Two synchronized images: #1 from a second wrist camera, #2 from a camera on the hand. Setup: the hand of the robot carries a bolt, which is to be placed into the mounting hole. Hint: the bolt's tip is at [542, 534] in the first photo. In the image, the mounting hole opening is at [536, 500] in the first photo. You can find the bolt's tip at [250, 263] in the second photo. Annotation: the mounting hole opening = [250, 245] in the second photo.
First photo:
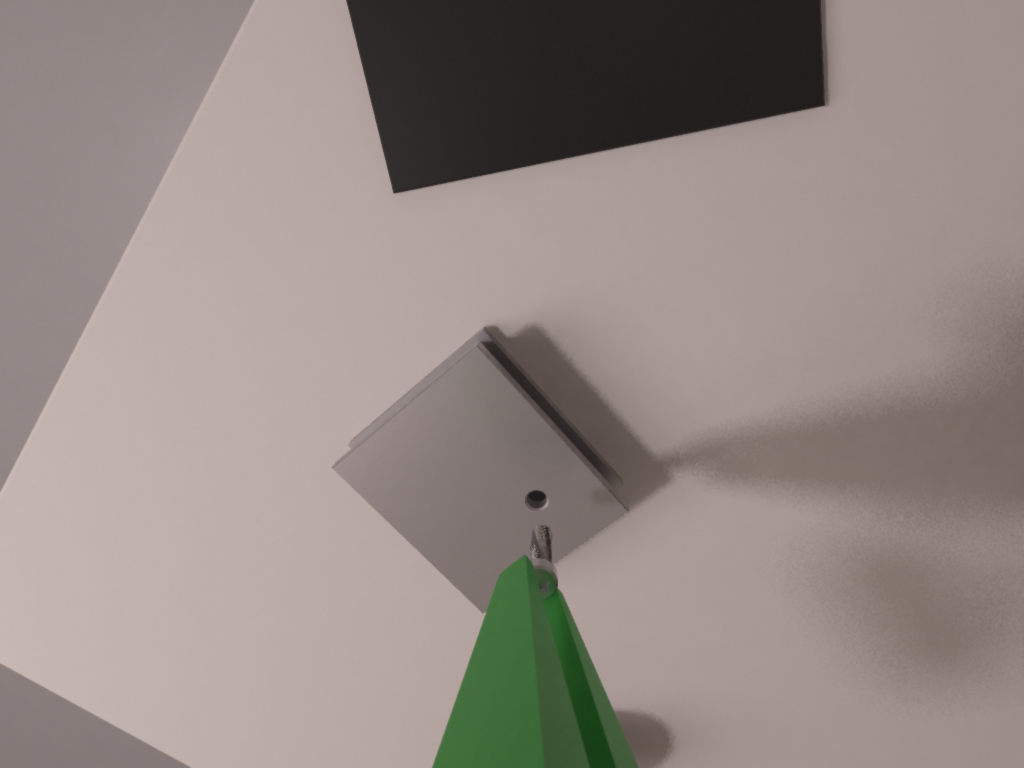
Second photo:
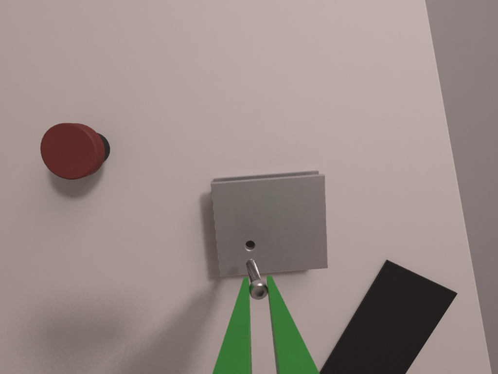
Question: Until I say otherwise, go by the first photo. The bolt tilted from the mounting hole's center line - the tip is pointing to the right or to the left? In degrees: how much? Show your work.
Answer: Tip at [542, 534]
20 mm back along its center line: [540, 566]
If it were straight, that would be at [541, 577]
The difference has a component of 1.4 px to the left
At about 3.89 px/mm, that's 1.4 / 3.89 = 0.4 mm
Its back end leans asin(0.4 / 20) = 1° that way, so its tip points to the right
Answer: right, 1°
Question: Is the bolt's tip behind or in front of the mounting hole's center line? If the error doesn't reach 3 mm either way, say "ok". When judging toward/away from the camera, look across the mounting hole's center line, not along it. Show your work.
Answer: The first photo: tip at [542, 534], mounting hole at [536, 500]
The second photo: tip at [250, 263], mounting hole at [250, 245]
Let g be the gap along the axis, d the offset away from the first photo's camera, and s the offset to the right in the first photo
s ≈ 1.9 mm
In the first photo it looks 9.4 mm out along the axis: 0.5 g + 0.87 d - 0.01 s = 9.4
In the second photo it looks 10.4 mm out along the axis: 0.37 g - 0.59 d + 0.72 s = 10.4
Solving: g = 21.7 mm, d = -1.7 mm
Answer: ok
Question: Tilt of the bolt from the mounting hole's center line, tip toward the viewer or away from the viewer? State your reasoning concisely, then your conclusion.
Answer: If it were straight, the bolt would be seen about 33° from end-on
It's seen about 24° from end-on
Its back end leans 33 - 24 = 9° toward the viewer, so its tip points away from the viewer
Answer: away
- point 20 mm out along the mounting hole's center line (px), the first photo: [535, 535]
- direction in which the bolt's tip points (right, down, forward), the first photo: [0.07, -0.18, 0.98]
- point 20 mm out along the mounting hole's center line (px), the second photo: [250, 258]
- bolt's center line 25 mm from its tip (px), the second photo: [257, 287]
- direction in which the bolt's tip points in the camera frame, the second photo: [-0.14, -0.25, 0.96]
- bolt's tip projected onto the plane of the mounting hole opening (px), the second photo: [250, 249]
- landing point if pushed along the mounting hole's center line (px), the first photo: [542, 496]
